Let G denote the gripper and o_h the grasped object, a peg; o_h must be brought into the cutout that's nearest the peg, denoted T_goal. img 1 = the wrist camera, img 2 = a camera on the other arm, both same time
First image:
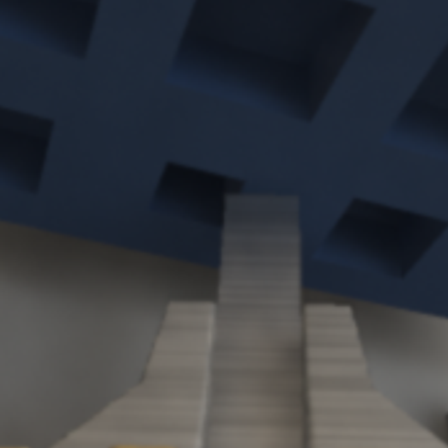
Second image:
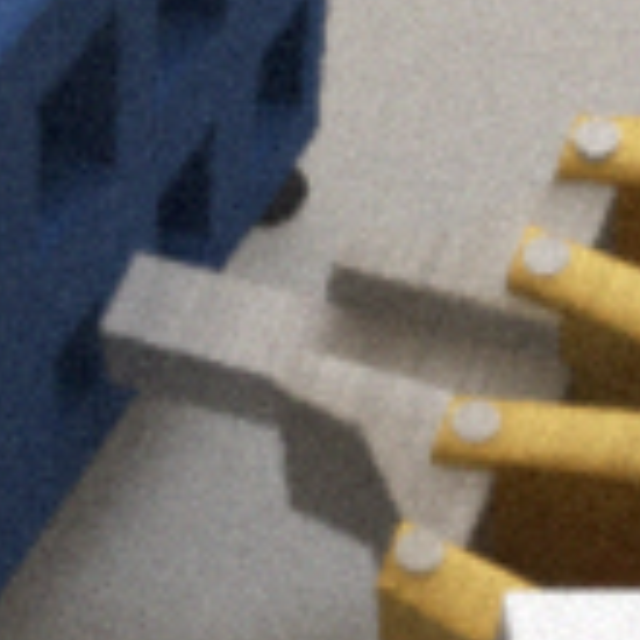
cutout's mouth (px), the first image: (195, 195)
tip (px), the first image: (261, 217)
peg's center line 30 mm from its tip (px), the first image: (256, 420)
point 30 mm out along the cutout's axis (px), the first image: (174, 397)
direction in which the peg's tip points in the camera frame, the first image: [0.01, -0.72, 0.69]
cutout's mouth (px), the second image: (76, 370)
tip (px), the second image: (123, 318)
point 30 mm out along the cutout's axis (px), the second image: (349, 446)
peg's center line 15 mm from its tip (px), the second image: (256, 354)
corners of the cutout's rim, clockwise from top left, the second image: (98, 296), (97, 381), (53, 443), (53, 358)
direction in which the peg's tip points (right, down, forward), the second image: [-0.89, -0.30, 0.36]
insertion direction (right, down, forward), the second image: [-0.89, -0.30, 0.36]
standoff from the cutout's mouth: 1.0 mm
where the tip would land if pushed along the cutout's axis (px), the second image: (114, 315)
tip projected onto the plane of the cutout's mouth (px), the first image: (261, 211)
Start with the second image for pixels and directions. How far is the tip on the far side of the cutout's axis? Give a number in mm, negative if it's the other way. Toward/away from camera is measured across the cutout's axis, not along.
7.5
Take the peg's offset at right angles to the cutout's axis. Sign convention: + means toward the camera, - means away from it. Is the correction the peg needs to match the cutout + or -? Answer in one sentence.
The correction is +.
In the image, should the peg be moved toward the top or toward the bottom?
Bottom
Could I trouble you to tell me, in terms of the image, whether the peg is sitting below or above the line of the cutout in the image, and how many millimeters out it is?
Above, 6.5 mm
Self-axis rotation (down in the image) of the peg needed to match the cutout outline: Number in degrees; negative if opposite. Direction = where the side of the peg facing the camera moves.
-19
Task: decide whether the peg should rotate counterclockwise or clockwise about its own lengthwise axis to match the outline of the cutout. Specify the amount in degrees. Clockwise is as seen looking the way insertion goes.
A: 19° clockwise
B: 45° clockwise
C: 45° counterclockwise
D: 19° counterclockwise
A
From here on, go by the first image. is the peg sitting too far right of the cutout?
yes
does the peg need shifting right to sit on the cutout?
no
